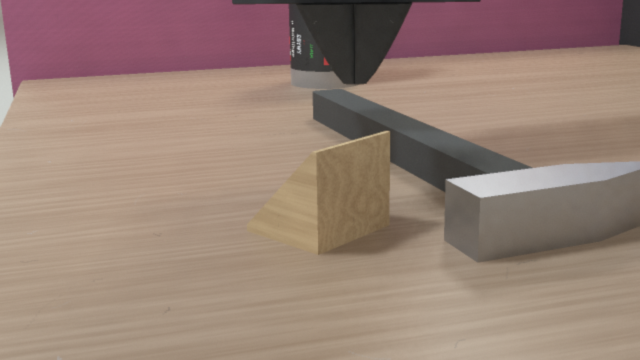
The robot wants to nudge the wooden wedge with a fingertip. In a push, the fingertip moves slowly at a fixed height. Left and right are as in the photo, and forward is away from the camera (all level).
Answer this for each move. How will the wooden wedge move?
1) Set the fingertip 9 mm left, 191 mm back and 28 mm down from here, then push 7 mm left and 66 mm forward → It slides, and turns clockwise by about 35° (seen from above).
